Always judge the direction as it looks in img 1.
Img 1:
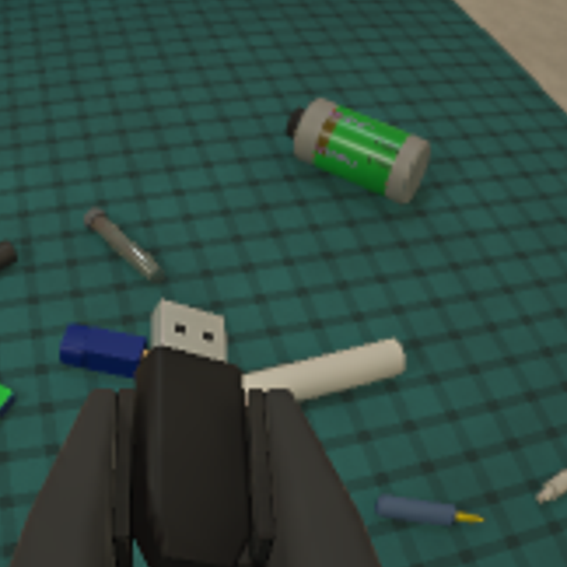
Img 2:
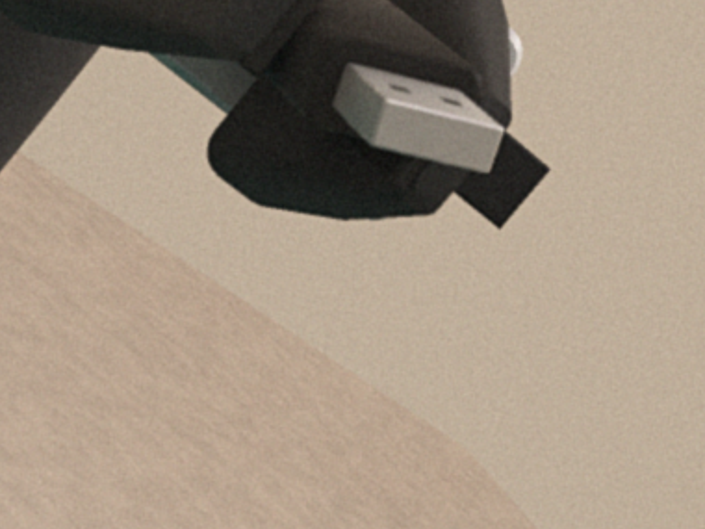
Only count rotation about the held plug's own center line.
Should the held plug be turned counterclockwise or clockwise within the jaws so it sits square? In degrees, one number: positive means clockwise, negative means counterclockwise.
-23
